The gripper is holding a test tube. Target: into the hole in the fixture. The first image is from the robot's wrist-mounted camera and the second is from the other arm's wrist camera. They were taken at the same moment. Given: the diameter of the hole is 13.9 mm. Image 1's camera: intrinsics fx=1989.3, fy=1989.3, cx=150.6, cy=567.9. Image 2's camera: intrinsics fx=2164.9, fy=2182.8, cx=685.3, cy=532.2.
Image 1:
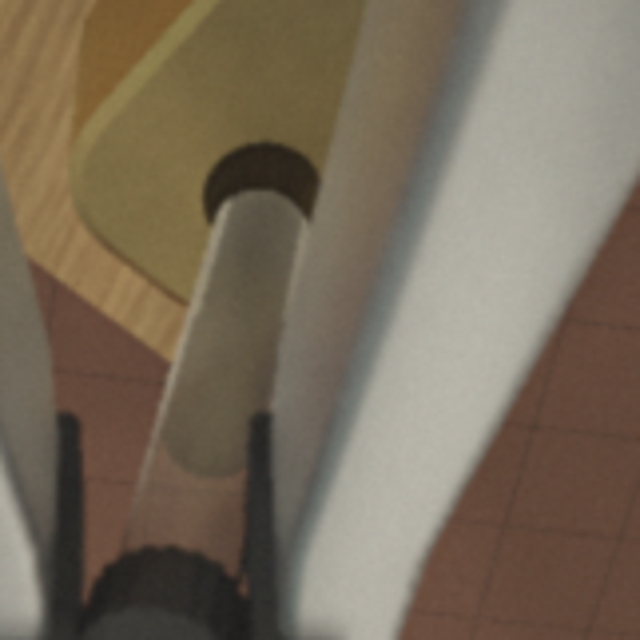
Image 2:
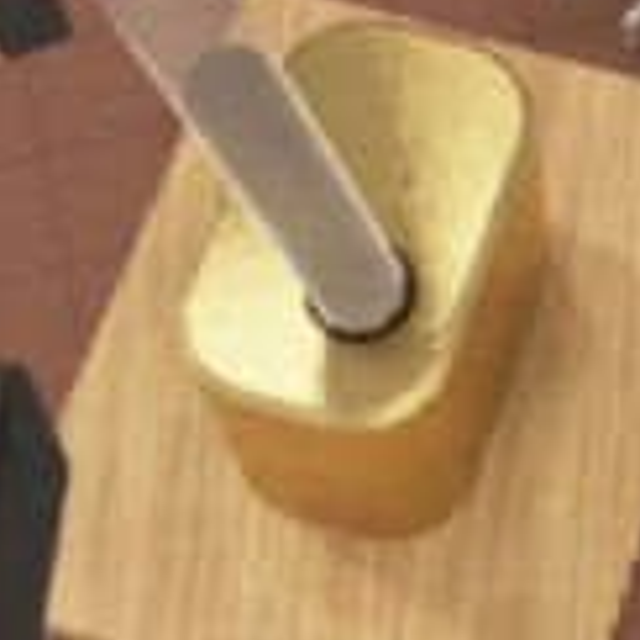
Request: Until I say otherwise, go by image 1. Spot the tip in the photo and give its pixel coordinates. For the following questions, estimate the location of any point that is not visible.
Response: (261, 231)

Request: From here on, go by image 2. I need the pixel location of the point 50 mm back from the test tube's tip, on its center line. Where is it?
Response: (213, 63)

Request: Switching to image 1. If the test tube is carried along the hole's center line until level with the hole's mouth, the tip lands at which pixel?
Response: (260, 216)

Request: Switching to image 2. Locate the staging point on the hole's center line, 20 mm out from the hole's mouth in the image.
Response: (335, 205)

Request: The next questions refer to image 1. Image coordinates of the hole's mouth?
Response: (262, 198)

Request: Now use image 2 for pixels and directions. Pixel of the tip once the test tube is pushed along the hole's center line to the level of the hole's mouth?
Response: (365, 306)

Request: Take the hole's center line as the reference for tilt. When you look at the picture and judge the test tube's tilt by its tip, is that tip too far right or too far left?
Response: The tip is too far right.

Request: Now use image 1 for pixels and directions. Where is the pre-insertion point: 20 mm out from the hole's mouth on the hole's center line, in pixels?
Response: (270, 284)

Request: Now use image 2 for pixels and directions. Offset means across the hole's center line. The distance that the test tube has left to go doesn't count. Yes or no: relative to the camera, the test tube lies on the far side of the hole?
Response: No

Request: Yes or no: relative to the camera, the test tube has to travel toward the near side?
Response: No

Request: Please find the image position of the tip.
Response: (361, 292)

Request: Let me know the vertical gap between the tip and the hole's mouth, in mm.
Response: 3.5 mm

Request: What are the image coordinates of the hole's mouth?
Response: (360, 289)
